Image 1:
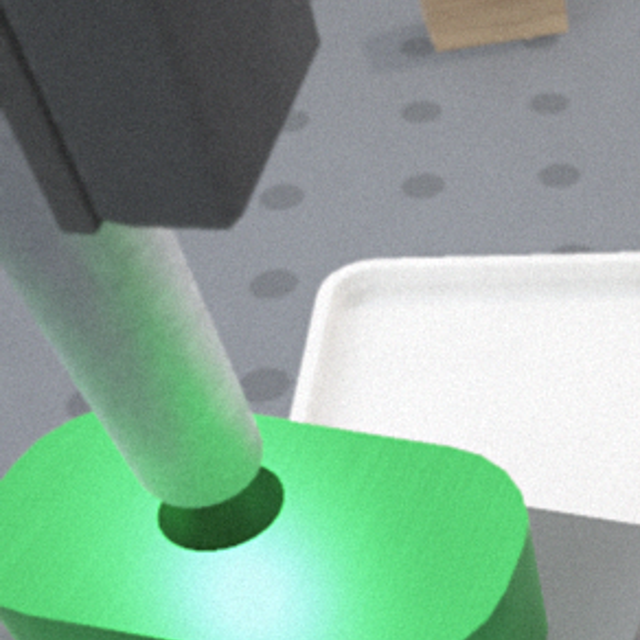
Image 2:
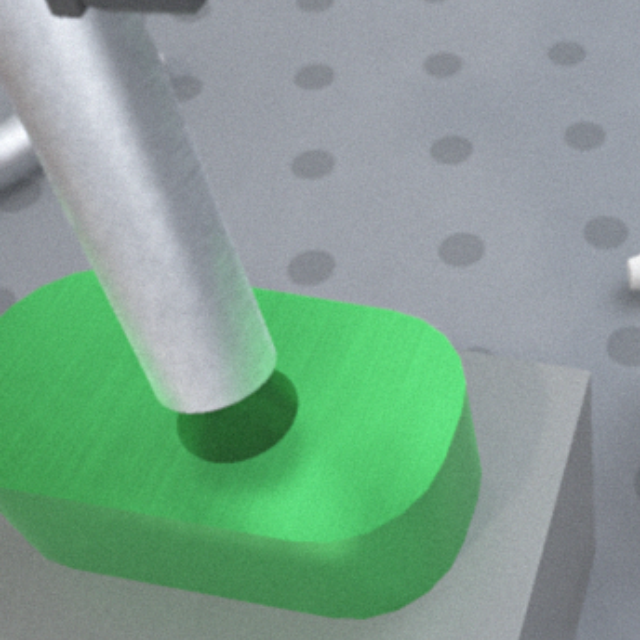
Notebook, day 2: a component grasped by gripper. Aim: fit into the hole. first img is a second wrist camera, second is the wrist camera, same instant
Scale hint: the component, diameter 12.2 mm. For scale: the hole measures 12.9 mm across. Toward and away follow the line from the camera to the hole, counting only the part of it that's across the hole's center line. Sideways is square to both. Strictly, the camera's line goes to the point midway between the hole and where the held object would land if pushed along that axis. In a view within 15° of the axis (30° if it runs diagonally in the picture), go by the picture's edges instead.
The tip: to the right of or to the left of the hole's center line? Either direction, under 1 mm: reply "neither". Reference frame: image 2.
neither

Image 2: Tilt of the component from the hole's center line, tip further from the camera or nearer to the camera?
Nearer

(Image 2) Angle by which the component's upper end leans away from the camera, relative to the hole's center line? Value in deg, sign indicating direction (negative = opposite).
15
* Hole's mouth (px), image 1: (221, 505)
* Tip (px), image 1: (198, 453)
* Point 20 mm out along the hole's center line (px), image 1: (155, 363)
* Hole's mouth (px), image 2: (238, 412)
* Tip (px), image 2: (216, 371)
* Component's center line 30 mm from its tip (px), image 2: (103, 115)
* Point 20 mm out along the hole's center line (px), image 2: (181, 298)
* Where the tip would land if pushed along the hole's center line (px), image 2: (237, 412)
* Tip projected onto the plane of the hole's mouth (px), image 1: (222, 505)
